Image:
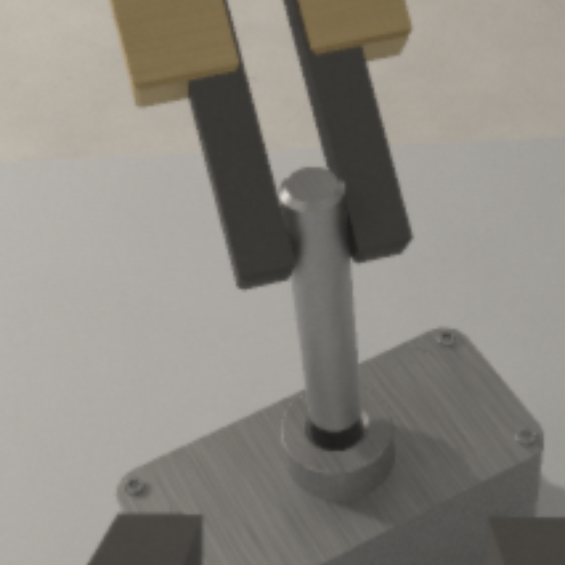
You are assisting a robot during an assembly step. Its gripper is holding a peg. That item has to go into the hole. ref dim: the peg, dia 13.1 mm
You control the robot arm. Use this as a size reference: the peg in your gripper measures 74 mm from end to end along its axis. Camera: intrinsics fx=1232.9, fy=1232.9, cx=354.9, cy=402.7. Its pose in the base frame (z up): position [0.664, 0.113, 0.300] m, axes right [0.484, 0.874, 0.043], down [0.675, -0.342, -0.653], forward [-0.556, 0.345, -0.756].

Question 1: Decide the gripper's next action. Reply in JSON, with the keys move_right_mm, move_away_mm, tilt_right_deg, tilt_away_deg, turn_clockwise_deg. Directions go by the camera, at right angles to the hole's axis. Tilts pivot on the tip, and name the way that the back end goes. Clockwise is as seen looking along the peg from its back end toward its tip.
{"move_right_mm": 0.0, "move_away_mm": 0.1, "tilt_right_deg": -1, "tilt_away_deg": 0, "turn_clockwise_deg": 0}
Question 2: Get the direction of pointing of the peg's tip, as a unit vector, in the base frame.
[0.00, 0.11, -0.99]
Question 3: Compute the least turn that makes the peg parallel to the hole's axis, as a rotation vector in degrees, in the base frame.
[1, 0, 0]
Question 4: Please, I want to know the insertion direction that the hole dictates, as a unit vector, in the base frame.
[0.00, 0.12, -0.99]
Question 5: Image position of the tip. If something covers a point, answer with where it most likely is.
[335, 412]
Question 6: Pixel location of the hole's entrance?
[337, 426]
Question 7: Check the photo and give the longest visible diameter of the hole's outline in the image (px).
54 px
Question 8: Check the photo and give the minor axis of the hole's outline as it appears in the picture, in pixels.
43 px
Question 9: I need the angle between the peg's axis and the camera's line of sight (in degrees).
37°
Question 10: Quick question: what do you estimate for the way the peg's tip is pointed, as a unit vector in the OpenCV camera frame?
[0.05, 0.61, 0.79]
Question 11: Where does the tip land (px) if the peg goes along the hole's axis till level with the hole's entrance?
[337, 426]
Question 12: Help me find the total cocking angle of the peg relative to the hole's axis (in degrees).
1°
